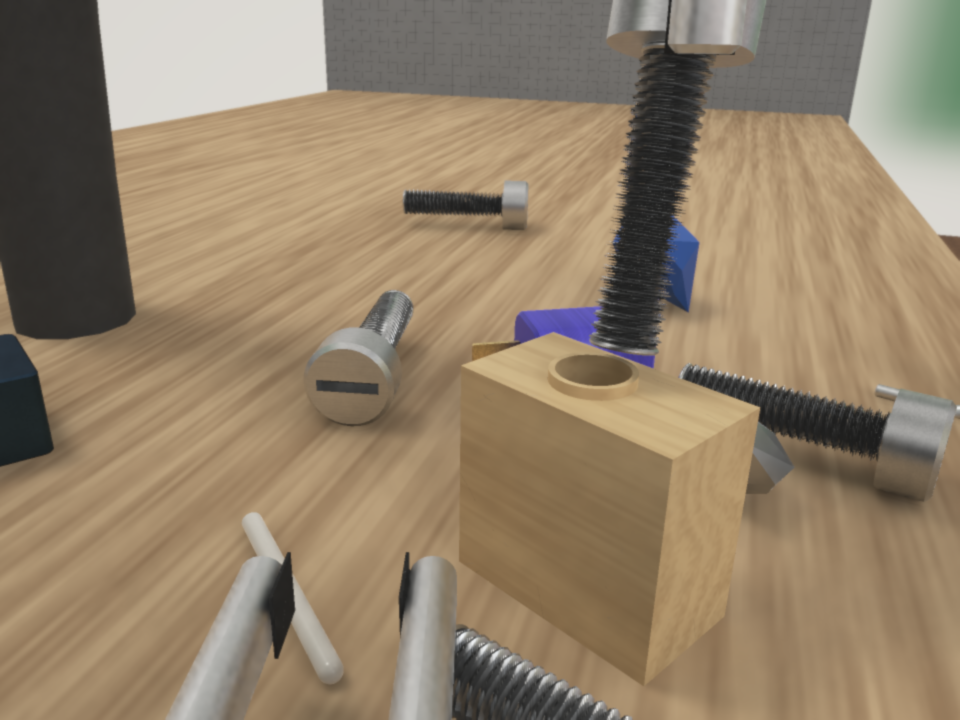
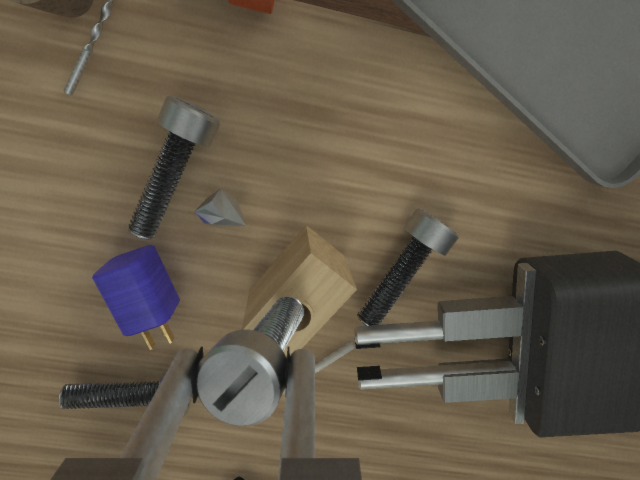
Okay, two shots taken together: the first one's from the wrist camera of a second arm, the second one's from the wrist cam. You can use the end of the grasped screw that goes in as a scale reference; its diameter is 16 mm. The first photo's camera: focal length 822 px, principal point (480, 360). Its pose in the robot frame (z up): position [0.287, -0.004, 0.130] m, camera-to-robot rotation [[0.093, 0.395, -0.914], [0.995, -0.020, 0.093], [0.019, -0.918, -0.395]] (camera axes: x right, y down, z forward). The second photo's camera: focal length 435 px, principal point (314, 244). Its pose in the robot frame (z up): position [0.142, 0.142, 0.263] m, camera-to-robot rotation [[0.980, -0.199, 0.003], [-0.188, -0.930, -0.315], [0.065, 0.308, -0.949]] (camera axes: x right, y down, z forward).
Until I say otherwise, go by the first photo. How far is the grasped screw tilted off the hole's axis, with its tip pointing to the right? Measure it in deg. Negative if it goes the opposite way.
-5

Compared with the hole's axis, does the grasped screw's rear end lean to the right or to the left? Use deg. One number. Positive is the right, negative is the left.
5

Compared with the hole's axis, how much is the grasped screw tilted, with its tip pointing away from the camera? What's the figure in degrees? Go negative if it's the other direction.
-14

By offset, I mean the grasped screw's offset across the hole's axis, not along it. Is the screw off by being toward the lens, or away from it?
Away from the lens, 3 mm.

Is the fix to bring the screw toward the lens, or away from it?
Toward the lens, 3 mm.
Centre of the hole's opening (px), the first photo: (593, 369)
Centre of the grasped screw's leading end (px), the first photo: (623, 348)
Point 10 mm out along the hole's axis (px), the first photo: (596, 327)
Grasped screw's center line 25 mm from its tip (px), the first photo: (644, 235)
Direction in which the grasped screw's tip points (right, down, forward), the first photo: [-0.15, 0.97, 0.17]
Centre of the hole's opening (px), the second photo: (294, 317)
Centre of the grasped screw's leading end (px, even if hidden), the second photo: (289, 310)
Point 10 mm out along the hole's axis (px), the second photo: (295, 326)
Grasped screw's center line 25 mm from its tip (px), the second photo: (276, 328)
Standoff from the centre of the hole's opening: 0.4 cm
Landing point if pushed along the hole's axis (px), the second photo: (289, 306)
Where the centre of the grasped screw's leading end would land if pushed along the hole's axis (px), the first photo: (621, 366)
